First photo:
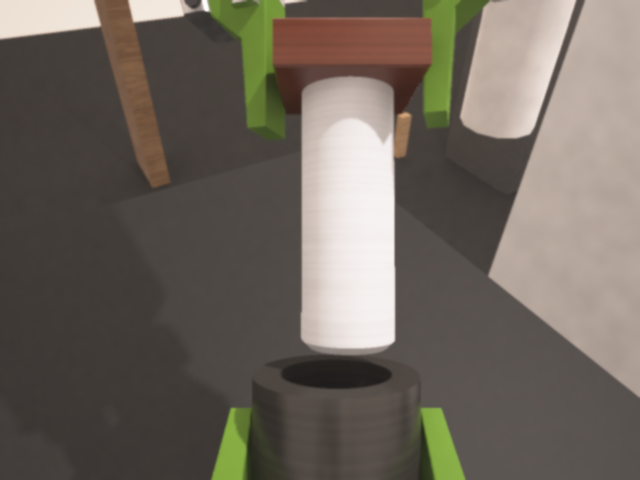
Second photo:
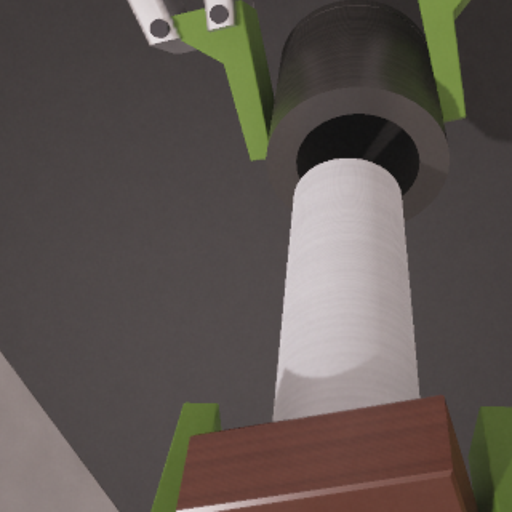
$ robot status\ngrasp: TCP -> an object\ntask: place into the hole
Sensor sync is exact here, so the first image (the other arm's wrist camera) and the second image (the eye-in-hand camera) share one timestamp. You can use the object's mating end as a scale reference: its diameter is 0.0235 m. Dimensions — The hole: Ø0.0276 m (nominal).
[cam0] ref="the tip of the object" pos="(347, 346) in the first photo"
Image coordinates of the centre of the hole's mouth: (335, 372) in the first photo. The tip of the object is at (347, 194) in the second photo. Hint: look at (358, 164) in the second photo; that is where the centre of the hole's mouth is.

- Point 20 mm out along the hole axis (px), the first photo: (335, 291)
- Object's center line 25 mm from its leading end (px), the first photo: (347, 248)
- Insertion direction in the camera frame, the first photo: [0.00, 1.00, -0.03]
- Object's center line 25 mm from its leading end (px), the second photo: (347, 279)
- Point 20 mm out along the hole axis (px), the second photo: (359, 226)
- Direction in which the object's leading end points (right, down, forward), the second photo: [-0.02, -0.58, 0.82]
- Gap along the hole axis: 5.8 mm
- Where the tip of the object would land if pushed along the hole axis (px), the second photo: (347, 178)
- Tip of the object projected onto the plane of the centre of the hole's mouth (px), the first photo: (347, 369)
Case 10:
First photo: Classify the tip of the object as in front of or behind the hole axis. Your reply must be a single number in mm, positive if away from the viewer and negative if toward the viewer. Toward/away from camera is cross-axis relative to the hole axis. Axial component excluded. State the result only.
3.3
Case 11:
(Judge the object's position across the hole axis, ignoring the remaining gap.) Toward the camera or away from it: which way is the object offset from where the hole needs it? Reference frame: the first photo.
Away
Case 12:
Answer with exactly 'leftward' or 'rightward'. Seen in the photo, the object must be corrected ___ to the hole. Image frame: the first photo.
leftward
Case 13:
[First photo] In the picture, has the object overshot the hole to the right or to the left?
It has overshot to the right.
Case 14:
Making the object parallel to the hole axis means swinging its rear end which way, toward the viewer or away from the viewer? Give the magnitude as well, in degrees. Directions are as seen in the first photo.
0°
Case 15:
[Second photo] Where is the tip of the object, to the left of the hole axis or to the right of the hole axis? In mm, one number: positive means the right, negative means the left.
-2.3
